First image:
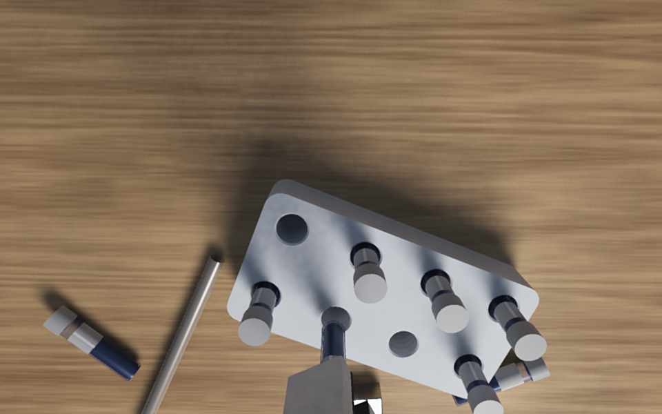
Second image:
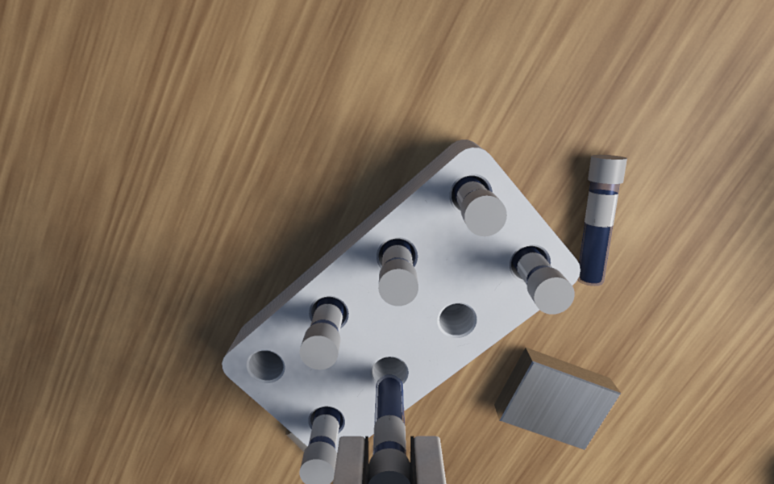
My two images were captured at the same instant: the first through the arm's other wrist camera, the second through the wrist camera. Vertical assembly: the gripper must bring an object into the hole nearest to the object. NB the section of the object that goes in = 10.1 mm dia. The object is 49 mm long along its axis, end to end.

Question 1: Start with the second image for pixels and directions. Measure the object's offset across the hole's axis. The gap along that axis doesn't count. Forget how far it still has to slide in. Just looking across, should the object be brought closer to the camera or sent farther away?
closer

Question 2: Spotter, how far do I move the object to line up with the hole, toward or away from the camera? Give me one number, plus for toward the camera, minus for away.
+1.2 mm

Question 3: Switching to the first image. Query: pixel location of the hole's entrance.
(335, 320)

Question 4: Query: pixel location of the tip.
(333, 329)

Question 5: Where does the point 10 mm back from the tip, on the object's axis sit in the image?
(333, 343)

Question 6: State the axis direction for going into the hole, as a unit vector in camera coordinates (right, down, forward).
[0.00, -0.31, 0.95]

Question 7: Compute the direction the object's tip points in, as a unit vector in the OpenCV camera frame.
[0.00, -0.31, 0.95]

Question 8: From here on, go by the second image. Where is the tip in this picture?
(389, 385)

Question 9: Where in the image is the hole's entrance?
(389, 372)

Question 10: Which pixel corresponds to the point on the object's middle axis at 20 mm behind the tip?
(389, 420)

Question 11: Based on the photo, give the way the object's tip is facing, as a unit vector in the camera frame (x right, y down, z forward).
[0.00, -0.31, 0.95]

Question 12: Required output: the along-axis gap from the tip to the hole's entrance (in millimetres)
6.4

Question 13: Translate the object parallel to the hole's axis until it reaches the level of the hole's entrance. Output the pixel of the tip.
(389, 375)

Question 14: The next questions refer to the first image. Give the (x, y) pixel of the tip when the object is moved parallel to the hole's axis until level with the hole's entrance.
(333, 321)

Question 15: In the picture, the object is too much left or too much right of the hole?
Too much left

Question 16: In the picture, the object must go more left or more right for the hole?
More right
